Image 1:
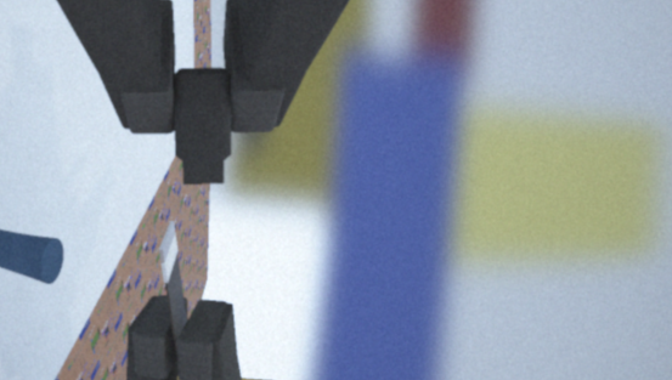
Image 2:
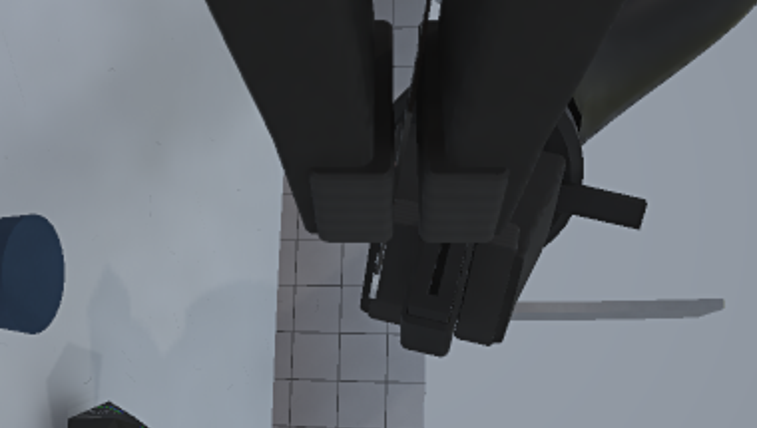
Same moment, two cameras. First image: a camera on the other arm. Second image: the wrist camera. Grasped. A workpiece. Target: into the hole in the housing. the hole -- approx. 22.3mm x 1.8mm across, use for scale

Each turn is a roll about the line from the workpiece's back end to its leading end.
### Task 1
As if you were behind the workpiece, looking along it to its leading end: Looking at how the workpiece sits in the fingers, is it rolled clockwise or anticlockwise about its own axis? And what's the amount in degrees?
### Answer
9.0 deg clockwise
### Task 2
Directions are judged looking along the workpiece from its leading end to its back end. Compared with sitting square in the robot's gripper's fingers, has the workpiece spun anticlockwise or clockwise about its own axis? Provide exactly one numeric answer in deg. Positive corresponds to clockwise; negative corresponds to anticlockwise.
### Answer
-9.0
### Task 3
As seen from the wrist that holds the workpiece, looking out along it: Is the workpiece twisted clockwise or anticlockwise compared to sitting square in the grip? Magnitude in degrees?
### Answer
9.0 deg clockwise
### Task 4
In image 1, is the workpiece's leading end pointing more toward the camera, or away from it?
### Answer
Toward
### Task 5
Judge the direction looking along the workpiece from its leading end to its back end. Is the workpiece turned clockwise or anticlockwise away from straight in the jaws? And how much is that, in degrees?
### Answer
9.0 deg anticlockwise
